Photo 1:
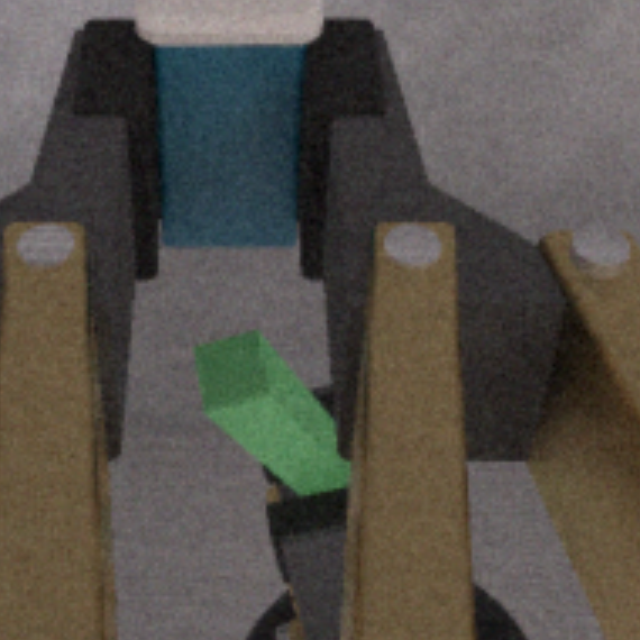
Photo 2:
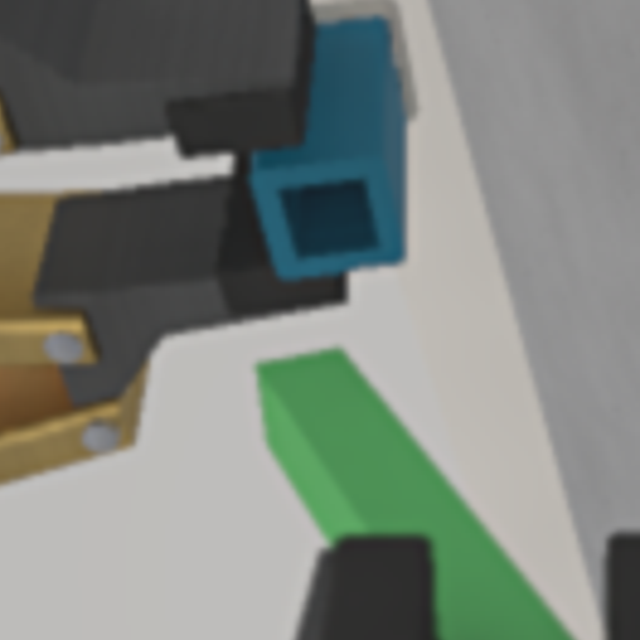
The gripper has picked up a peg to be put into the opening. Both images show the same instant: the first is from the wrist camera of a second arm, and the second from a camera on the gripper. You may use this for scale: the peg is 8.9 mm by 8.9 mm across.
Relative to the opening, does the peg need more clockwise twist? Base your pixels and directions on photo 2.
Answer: No.
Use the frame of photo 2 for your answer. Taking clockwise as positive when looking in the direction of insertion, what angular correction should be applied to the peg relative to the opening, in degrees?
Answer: -7°
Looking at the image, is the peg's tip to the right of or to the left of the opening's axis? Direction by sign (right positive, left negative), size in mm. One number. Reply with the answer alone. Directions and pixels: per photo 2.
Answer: -2.0
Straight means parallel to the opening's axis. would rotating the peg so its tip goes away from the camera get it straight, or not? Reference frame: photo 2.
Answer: no
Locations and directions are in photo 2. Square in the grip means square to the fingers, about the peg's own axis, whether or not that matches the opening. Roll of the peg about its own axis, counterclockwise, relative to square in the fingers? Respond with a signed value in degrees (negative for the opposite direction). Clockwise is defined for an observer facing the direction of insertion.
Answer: 3
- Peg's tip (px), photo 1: x=230, y=369
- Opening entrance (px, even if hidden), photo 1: x=229, y=199
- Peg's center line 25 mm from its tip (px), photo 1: x=276, y=416
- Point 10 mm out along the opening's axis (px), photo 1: x=229, y=258
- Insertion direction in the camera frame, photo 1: [0.00, -0.77, -0.64]
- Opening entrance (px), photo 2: x=330, y=219
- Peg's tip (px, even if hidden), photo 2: x=302, y=393
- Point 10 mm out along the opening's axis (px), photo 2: x=327, y=275
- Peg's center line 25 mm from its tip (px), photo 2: x=372, y=493
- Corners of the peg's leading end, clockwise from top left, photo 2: x=258, y=364, x=335, y=350, x=343, y=421, x=268, y=437
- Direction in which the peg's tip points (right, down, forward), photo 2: [-0.37, -0.44, 0.82]
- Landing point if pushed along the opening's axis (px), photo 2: x=311, y=220
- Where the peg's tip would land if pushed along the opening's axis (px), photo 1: x=230, y=212
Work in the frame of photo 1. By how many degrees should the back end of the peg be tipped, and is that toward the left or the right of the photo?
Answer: 15°, toward the left.
